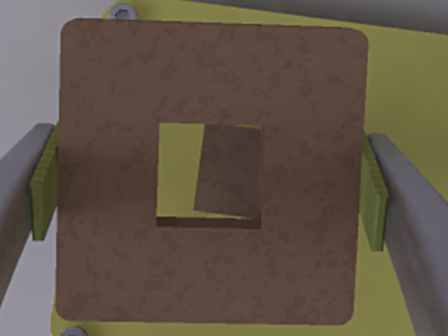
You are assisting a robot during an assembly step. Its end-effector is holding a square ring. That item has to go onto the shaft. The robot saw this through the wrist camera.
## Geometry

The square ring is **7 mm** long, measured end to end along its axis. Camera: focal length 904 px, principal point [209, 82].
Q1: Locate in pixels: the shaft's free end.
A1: [243, 171]
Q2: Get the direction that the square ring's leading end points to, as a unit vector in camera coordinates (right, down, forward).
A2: [-0.05, -0.11, 0.99]
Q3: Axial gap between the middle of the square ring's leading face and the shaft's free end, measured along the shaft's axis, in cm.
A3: Hard to tell from nearly end-on: about 0.20 to 2.00 cm. A side view would help.
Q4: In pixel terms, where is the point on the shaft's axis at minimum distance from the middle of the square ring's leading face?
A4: [246, 166]
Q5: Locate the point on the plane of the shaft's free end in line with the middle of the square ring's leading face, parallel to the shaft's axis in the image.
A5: [208, 172]
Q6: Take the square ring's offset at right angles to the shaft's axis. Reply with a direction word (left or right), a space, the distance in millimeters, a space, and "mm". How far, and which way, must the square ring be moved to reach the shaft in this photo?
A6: right 6.4 mm
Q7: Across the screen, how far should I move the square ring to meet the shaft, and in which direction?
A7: 6.4 mm to the right
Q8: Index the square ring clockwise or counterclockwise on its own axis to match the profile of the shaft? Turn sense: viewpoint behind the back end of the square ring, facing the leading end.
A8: Clockwise
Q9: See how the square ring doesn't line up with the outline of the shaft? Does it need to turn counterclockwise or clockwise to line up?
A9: clockwise
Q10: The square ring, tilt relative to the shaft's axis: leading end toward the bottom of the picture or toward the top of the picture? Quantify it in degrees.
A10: Up, 15 deg
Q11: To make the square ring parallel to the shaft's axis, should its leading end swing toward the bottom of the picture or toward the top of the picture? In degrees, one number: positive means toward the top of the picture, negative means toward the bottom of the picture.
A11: -15
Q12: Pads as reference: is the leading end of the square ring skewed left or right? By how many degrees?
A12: Left, 3 deg
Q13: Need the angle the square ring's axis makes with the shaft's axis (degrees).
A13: 15 deg
